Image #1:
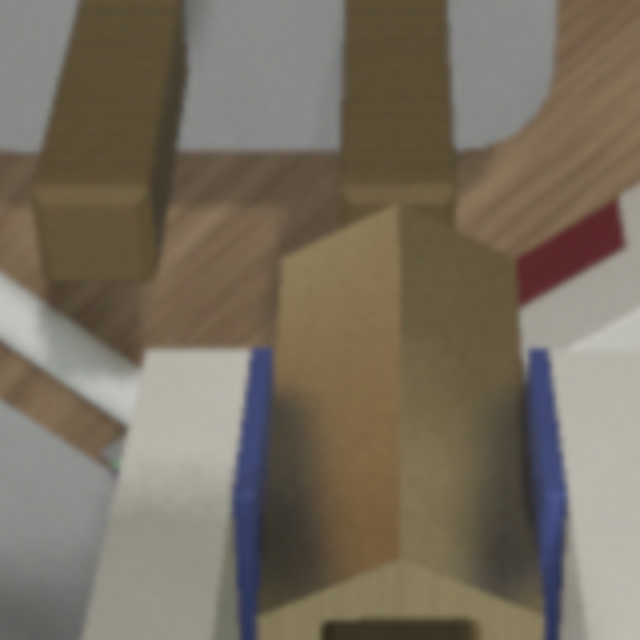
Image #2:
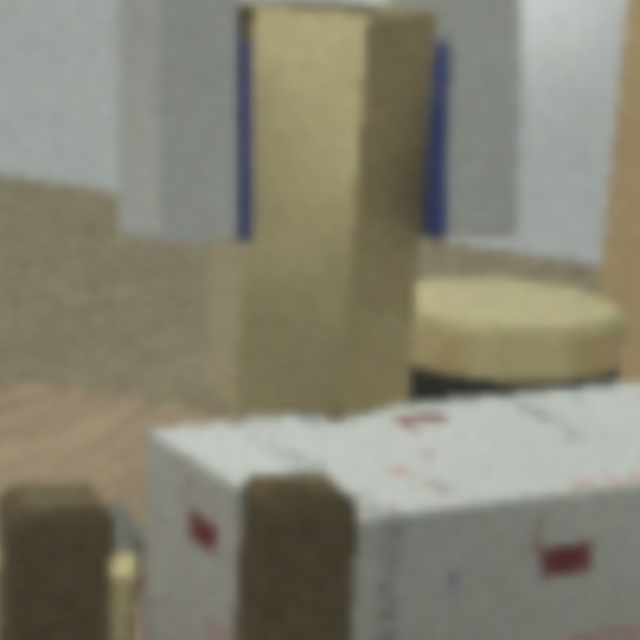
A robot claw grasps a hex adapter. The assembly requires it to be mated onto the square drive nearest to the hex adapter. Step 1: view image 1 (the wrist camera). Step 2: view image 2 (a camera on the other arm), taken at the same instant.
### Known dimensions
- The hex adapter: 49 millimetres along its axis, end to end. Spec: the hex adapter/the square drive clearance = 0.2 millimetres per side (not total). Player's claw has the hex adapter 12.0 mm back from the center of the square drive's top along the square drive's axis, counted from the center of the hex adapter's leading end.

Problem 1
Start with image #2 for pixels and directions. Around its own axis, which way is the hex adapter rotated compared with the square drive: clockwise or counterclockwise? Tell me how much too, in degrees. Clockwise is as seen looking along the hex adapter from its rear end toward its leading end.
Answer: 0 degrees
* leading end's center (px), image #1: x=398, y=309
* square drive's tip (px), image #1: x=397, y=242
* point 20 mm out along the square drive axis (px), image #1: x=398, y=359
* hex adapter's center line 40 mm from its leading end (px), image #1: x=400, y=591
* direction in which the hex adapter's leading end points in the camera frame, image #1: [0.00, -0.65, 0.76]
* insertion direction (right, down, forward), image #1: [0.00, -0.65, 0.76]
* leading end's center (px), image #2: x=306, y=394
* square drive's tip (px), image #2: x=300, y=483
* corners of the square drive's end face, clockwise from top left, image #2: x=250, y=473, x=325, y=469, x=352, y=493, x=274, y=497
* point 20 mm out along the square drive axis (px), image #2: x=309, y=334
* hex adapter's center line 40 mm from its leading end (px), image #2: x=324, y=83
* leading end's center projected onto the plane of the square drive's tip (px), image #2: x=300, y=482
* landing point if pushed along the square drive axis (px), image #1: x=398, y=240
